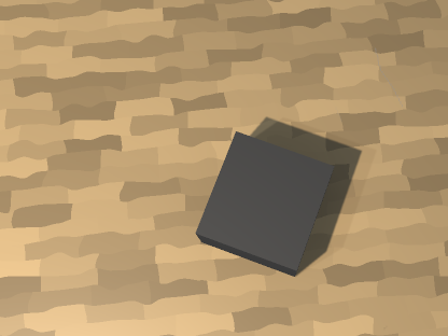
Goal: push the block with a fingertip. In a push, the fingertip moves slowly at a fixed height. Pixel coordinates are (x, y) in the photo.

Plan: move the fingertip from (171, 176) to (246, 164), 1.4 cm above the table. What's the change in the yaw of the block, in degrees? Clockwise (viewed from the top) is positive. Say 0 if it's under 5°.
27
